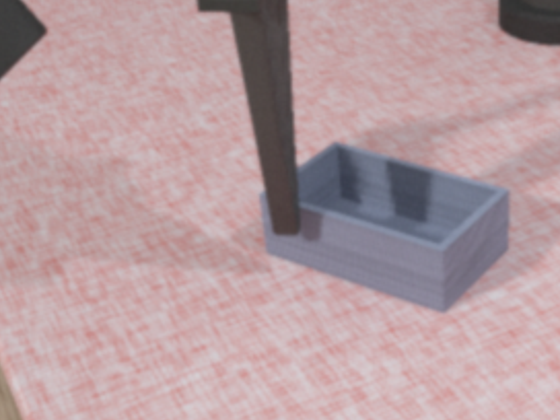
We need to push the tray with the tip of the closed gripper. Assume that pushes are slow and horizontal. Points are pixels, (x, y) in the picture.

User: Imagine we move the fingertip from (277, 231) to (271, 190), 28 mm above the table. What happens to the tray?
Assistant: It slides, and turns clockwise by about 15° (seen from above).

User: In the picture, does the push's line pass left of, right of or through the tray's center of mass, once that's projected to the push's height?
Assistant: Left of it

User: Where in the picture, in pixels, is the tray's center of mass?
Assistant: (386, 229)

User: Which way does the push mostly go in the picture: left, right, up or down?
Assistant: up
